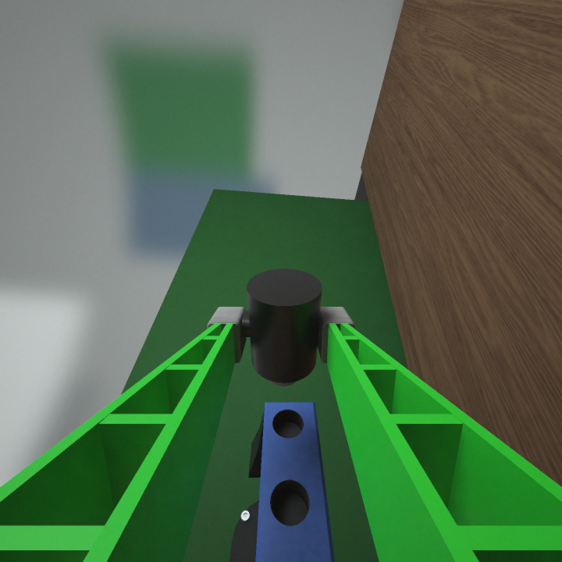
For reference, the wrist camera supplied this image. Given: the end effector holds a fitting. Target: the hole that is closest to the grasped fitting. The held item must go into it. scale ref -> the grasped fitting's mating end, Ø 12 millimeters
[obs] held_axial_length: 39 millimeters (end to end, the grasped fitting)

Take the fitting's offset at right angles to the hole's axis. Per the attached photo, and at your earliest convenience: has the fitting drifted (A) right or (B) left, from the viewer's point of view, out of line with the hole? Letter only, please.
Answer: B
